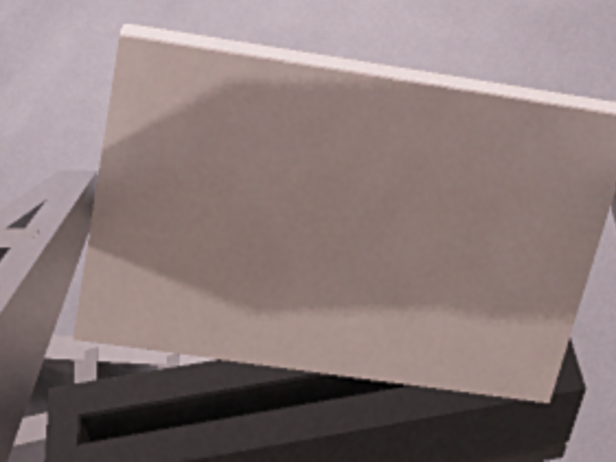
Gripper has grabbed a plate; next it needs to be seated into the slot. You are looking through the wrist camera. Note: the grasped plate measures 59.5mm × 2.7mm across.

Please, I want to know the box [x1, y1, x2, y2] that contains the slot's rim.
[79, 337, 545, 443]
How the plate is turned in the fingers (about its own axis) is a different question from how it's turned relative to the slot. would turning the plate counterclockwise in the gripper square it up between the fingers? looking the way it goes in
no
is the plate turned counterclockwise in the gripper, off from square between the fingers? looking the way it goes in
yes
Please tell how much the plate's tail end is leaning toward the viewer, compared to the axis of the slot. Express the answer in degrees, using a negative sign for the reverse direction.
-22
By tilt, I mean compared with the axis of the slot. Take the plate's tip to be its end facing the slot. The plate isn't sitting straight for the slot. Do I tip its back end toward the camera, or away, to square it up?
Toward
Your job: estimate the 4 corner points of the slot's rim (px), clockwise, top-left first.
(80,416), (539,337), (545,360), (79,443)
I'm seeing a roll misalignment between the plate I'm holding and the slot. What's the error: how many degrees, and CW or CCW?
10° CW
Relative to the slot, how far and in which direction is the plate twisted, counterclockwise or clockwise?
It's twisted 10° clockwise.
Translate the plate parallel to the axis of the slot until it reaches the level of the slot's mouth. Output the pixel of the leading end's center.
(317,388)
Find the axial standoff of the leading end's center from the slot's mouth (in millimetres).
7.2 mm
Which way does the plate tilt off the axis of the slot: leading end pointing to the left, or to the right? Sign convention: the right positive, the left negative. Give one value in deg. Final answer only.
-13
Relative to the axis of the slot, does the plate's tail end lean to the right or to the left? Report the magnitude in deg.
Right, 13°
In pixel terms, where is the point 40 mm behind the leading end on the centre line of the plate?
(381,85)
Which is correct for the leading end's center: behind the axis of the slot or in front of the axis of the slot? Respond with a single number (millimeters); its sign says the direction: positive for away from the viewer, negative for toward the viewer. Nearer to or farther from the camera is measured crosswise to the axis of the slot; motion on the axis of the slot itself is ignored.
-0.1
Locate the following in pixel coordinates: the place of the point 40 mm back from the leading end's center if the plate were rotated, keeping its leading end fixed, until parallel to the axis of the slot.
(306,191)
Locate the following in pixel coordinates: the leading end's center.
(315,364)
